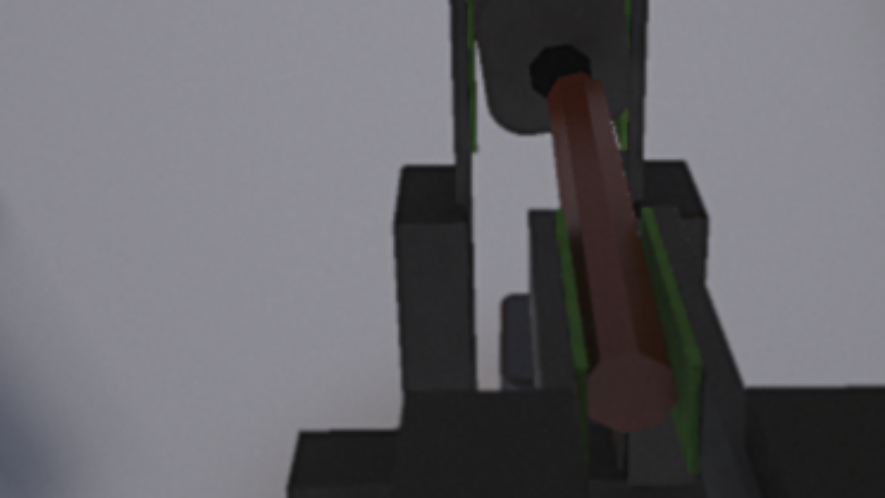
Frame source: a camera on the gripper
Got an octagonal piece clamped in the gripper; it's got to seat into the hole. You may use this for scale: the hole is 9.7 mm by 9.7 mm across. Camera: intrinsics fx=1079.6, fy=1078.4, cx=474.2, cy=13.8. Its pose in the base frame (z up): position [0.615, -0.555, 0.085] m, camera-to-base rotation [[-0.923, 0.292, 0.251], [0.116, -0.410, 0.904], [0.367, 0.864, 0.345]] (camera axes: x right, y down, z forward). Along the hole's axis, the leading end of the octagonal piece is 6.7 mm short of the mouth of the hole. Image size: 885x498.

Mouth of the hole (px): [560, 73]
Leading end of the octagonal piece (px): [577, 99]
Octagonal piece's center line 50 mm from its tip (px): [610, 286]
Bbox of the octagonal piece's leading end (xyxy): [547, 72, 606, 126]
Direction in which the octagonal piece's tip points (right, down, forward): [0.02, -0.34, 0.94]
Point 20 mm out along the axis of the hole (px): [571, 128]
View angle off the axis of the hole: 23 degrees
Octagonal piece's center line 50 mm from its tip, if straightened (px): [618, 287]
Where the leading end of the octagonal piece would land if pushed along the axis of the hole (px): [573, 82]
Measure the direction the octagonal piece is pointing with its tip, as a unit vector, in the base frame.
[0.12, 0.99, 0.04]
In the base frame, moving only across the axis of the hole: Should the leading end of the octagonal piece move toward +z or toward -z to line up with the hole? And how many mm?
-z, 2 mm
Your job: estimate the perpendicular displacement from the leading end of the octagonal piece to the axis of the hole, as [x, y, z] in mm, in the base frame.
[1.3, -0.1, -2.2]
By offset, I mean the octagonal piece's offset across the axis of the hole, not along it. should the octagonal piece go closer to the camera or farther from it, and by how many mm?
closer to the camera, 2 mm
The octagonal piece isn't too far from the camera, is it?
Yes, it is.
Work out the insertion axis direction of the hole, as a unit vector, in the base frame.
[0.14, 0.99, 0.03]
